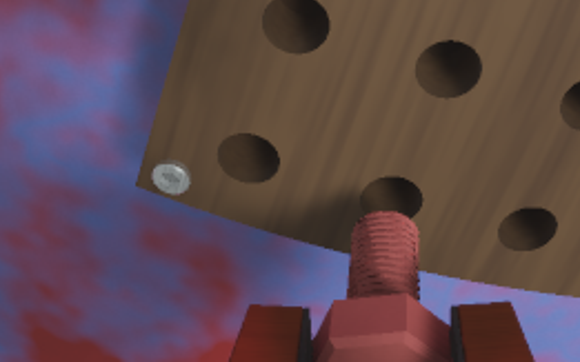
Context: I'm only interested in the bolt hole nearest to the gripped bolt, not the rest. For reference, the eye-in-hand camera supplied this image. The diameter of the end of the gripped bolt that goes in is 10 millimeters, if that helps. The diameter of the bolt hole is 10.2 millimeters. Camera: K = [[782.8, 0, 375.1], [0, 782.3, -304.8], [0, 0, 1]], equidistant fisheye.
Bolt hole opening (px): (391, 200)
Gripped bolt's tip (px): (385, 233)
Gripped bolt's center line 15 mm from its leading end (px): (383, 297)
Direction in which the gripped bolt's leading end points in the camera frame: [0.03, 0.00, 1.00]
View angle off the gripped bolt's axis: 39.4°
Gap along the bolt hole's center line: 10.4 mm
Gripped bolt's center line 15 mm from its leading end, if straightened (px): (385, 296)
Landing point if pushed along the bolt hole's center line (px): (385, 195)
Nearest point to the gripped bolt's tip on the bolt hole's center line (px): (391, 238)

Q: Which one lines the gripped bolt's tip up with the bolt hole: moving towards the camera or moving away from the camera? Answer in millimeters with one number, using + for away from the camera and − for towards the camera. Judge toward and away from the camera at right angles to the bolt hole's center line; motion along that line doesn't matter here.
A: 1.1

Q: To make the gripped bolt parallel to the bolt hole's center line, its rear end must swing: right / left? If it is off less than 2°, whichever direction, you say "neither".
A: neither
